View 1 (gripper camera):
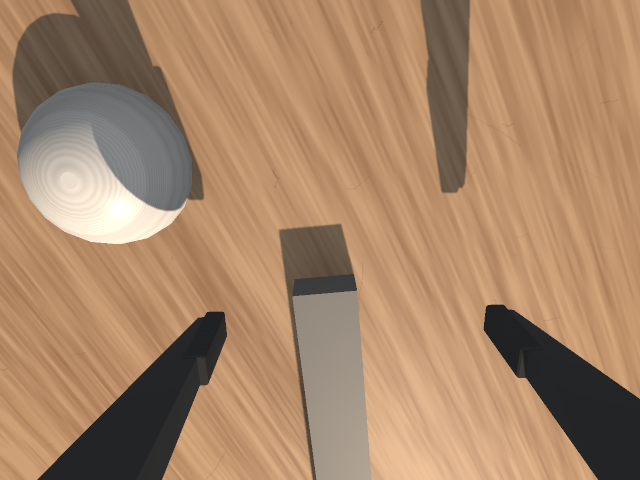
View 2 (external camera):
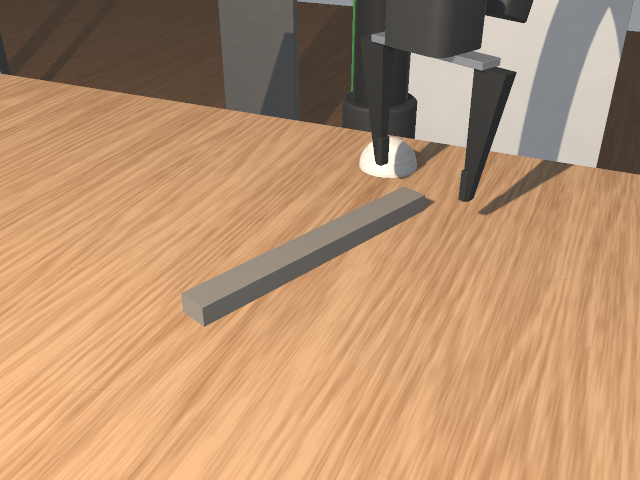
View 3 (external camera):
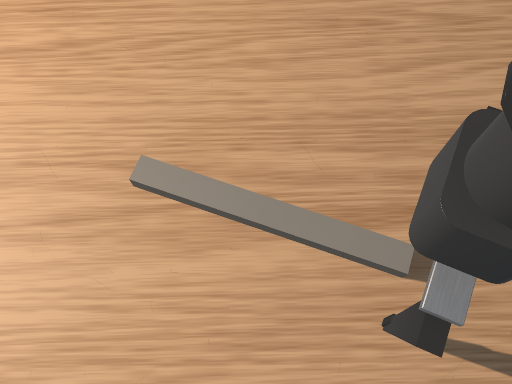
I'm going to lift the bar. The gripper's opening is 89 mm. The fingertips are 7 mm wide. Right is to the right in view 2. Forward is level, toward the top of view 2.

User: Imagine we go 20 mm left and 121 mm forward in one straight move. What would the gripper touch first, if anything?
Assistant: Nothing
